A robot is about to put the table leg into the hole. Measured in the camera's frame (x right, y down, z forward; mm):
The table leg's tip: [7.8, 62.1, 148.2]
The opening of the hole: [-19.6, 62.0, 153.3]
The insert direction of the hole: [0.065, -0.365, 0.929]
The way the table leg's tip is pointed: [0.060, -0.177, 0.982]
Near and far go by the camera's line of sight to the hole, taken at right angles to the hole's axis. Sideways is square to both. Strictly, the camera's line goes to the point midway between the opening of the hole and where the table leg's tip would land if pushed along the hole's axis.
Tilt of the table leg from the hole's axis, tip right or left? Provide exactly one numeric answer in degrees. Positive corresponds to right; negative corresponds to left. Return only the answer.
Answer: +1
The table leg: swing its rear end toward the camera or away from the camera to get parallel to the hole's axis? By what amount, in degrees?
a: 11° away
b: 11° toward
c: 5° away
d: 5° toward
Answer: a
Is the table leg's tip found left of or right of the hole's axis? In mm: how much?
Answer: Right, 27.2 mm
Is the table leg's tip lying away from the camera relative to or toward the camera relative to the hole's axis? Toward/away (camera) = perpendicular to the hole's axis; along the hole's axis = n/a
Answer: Toward
